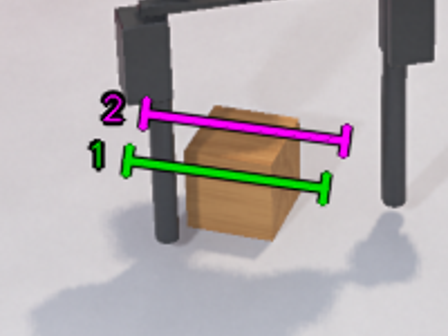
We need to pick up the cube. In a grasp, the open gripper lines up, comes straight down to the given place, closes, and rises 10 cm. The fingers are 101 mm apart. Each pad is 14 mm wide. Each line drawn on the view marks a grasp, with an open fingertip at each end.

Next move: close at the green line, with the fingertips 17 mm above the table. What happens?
It's held firmly, and lifts cleanly.
